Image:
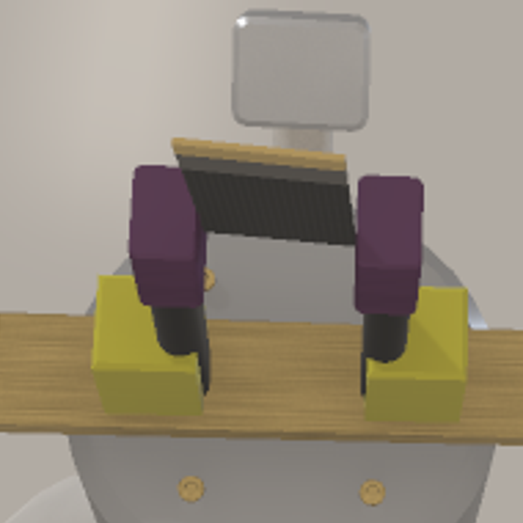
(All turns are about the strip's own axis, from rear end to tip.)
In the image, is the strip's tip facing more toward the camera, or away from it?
toward
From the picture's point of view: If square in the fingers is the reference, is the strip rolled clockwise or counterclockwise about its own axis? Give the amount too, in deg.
5 deg clockwise
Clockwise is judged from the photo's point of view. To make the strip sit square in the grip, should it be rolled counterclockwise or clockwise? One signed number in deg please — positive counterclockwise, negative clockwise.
+5
